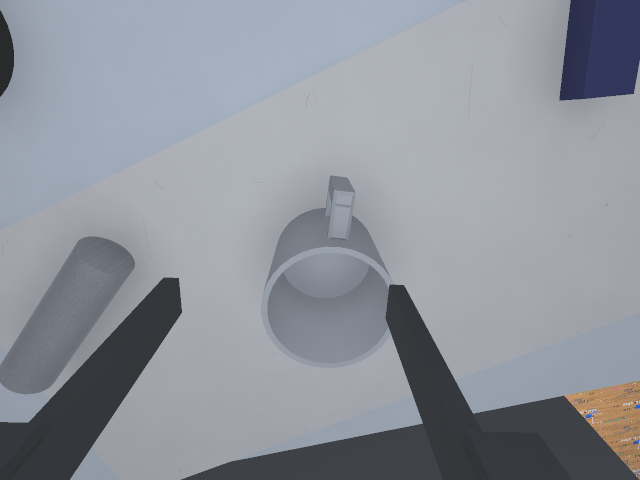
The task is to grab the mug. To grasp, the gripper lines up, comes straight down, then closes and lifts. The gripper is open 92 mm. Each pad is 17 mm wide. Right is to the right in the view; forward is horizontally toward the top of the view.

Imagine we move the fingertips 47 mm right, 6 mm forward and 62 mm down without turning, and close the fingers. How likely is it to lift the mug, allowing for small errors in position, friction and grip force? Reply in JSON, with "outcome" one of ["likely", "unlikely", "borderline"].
{"outcome": "borderline"}

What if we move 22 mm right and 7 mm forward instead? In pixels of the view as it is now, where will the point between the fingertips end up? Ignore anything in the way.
(334, 283)

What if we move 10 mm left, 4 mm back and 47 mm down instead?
(273, 264)

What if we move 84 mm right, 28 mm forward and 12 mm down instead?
(468, 228)

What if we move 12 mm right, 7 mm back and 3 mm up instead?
(311, 315)

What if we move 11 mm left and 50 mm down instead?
(271, 256)

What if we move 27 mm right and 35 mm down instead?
(339, 266)

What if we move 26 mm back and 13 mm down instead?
(288, 331)

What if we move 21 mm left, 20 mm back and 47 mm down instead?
(256, 289)
